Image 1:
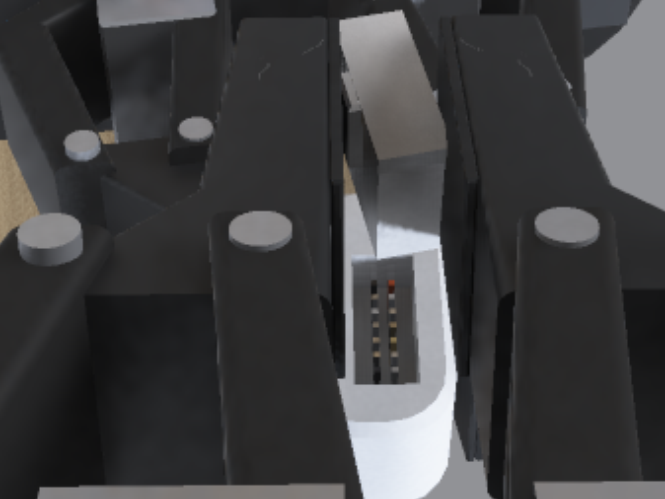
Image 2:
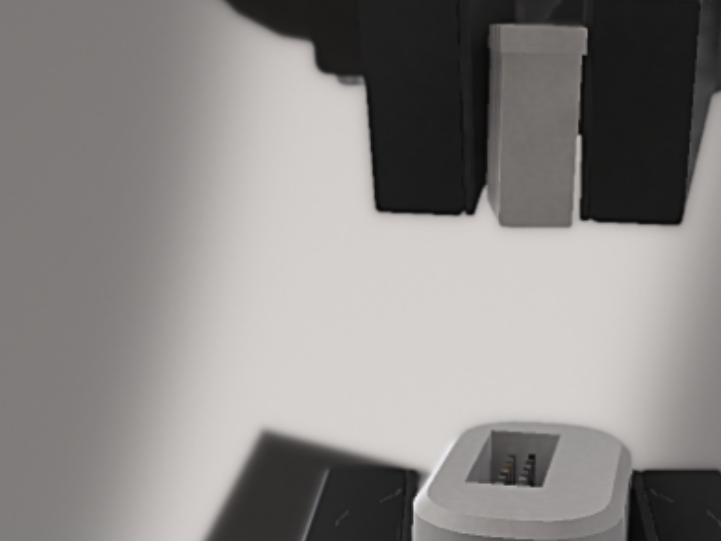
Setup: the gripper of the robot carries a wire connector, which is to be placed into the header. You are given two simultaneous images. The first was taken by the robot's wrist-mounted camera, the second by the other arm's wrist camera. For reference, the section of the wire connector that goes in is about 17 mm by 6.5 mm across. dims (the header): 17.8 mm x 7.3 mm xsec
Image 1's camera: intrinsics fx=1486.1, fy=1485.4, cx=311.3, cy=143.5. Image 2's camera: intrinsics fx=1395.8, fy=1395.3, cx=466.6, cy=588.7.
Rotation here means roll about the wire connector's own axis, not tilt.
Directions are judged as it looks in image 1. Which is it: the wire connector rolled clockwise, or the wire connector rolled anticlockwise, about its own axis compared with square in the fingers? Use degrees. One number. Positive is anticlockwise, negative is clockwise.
12.2

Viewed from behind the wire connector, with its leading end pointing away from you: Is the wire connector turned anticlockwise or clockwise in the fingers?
anticlockwise

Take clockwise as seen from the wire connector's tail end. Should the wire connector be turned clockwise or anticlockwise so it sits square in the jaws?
clockwise
